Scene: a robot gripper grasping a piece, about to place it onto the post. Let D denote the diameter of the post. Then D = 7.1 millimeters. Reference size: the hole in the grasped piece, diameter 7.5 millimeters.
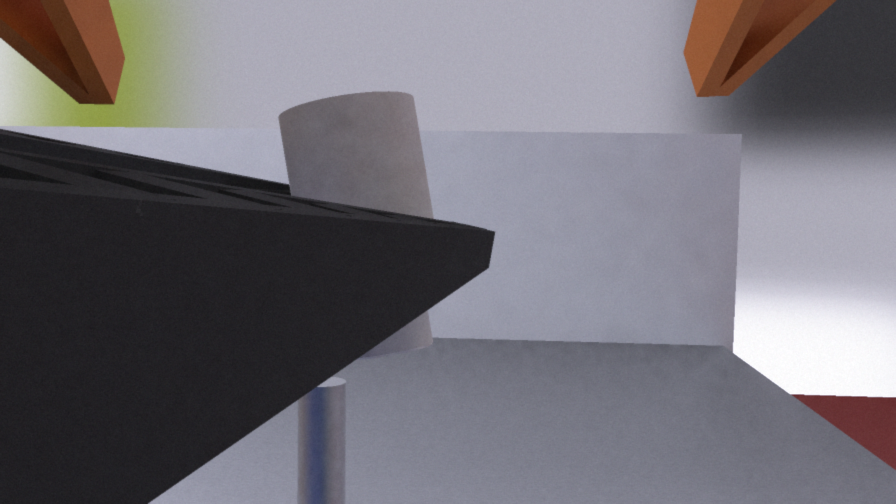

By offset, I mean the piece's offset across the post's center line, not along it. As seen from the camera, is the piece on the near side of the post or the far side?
near
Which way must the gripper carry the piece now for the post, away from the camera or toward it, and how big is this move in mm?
Away from the camera, 12.3 mm.
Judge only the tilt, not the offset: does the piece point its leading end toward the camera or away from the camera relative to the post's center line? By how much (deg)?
6° toward
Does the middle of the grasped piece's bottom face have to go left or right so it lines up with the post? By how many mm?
9.1 mm left
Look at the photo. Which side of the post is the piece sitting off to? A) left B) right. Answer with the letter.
B
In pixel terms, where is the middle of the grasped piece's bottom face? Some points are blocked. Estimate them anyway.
(387, 351)
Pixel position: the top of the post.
(322, 381)
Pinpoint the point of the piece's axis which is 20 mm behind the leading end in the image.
(362, 205)
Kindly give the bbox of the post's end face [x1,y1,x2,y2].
[297, 376, 346, 386]
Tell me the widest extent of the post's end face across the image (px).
48
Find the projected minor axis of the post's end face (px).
10
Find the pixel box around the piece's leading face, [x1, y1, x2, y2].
[340, 342, 433, 361]
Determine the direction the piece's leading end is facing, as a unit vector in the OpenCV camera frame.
[0.16, 0.99, -0.01]
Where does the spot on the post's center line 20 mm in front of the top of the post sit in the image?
(322, 246)
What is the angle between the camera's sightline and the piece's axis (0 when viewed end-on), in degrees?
85
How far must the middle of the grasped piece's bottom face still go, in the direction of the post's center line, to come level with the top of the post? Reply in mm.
6.7 mm
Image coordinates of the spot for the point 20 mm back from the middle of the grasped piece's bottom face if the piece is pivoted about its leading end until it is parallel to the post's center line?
(388, 203)
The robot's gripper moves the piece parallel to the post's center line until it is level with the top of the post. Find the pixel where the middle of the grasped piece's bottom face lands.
(386, 400)
